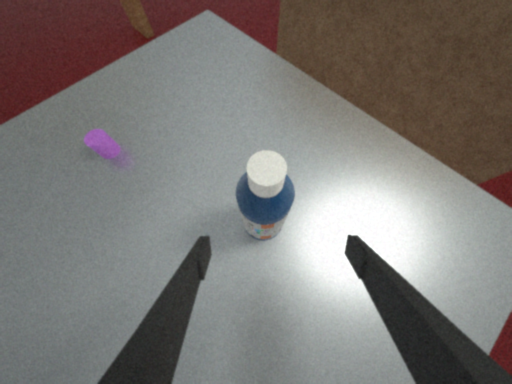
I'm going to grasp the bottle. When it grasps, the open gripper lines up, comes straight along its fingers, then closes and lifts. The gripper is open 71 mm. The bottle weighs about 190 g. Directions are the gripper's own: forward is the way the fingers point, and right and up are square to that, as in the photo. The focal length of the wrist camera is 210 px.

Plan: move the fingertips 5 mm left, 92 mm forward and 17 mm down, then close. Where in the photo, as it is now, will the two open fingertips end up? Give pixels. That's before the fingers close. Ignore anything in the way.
(226, 200) and (300, 199)

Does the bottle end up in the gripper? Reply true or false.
true

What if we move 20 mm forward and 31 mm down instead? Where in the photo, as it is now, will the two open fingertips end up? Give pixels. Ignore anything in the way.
(221, 265) and (326, 264)

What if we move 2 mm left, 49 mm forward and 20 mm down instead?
(223, 227) and (314, 226)

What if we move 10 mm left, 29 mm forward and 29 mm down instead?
(208, 253) and (308, 252)

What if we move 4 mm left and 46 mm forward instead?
(218, 205) and (314, 204)
